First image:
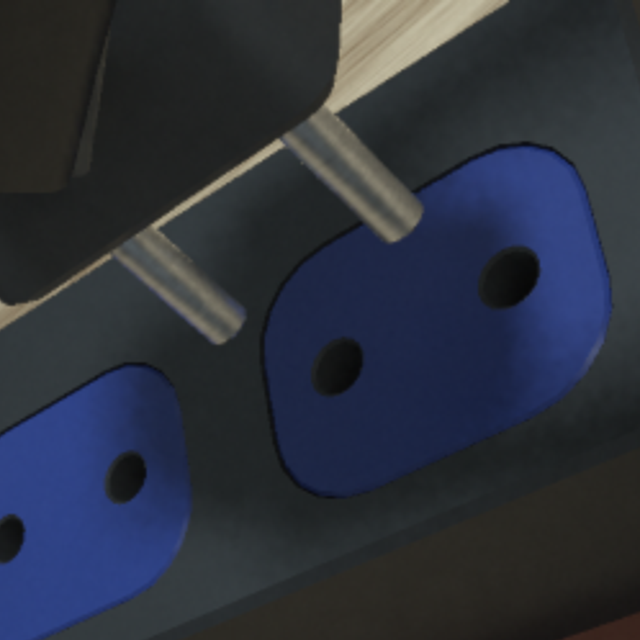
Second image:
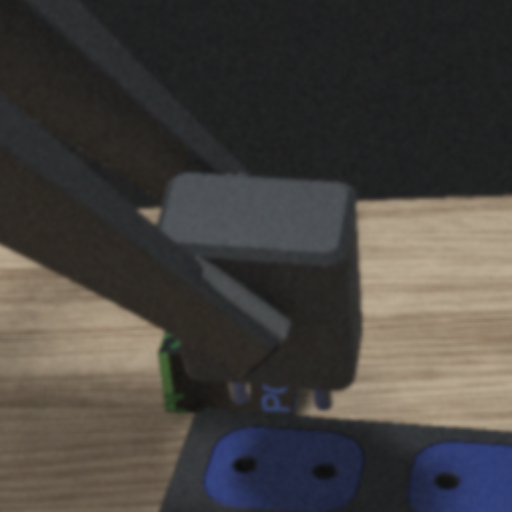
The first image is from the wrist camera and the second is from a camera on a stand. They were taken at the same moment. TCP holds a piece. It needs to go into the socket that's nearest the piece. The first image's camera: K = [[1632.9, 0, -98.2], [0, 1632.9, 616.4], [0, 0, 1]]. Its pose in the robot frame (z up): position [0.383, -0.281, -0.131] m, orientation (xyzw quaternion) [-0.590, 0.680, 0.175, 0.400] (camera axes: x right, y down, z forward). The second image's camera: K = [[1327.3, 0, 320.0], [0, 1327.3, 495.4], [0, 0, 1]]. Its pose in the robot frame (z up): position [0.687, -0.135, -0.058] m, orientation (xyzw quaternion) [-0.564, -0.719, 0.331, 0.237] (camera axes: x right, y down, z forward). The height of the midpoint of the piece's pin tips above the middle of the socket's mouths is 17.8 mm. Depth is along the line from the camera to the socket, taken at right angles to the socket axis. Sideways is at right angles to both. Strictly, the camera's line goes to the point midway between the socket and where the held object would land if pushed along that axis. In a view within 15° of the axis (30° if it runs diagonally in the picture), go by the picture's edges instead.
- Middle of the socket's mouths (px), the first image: (419, 324)
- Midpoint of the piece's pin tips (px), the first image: (313, 278)
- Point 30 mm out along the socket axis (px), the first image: (224, 203)
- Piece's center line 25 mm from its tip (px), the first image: (123, 100)
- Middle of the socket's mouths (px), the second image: (284, 467)
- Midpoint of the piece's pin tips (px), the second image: (282, 400)
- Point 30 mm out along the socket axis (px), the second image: (277, 363)
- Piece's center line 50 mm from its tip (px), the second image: (260, 254)
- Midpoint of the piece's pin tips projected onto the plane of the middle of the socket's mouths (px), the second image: (286, 461)
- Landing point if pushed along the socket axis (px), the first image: (423, 345)

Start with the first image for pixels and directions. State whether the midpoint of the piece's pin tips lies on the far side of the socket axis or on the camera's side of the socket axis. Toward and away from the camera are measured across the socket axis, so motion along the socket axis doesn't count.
Camera's side

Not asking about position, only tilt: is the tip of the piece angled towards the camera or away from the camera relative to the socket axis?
Towards

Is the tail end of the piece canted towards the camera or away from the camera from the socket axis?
Away

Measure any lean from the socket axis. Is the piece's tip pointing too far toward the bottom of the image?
Yes

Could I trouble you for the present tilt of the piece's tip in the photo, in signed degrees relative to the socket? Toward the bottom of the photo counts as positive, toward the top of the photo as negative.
+10°

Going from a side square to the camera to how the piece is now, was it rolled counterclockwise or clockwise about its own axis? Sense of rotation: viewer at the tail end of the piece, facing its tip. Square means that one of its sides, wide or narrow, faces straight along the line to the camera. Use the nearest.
Clockwise

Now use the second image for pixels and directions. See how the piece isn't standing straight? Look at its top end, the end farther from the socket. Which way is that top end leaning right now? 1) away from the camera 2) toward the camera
2

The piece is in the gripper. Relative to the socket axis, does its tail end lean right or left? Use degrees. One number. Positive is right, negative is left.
-3

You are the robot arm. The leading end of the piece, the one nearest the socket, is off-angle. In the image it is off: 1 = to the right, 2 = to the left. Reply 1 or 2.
1
